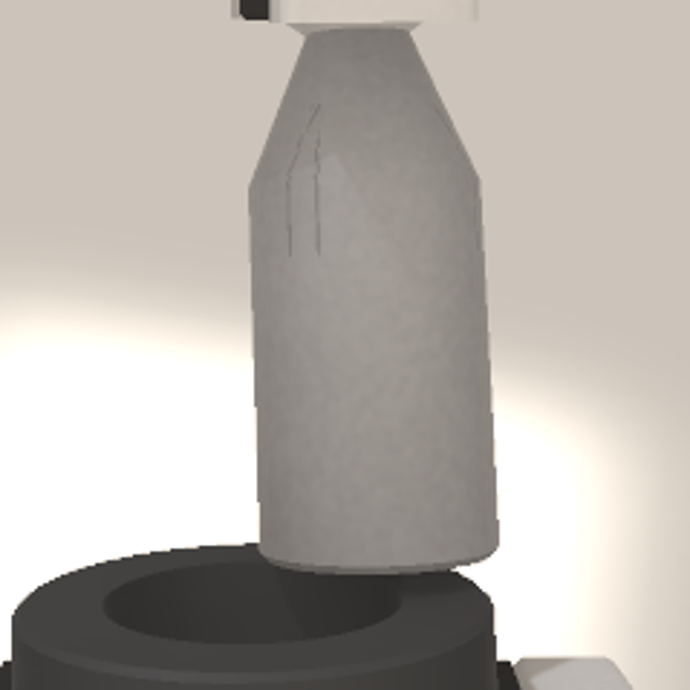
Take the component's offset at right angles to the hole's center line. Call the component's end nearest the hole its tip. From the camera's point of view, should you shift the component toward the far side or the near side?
The near side
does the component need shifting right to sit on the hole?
no
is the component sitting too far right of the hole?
yes
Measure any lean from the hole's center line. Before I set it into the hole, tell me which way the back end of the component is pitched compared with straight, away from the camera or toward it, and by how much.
Away from the camera by 5°
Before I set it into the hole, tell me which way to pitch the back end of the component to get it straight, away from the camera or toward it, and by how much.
Toward the camera by 5°
